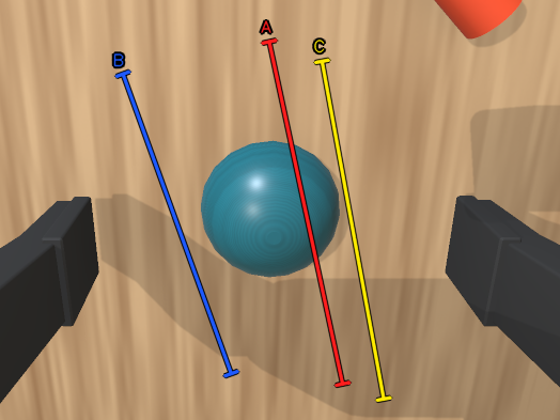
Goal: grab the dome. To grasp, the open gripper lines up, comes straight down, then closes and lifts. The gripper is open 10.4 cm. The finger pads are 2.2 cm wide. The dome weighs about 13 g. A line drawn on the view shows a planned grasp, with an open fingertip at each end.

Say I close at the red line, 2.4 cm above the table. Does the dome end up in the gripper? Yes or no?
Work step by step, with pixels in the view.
Open fingertips: (269, 41) and (342, 383)
Way in: clear.
Between the pads: nothing. They close 0.2 cm short of it.
Answer: No
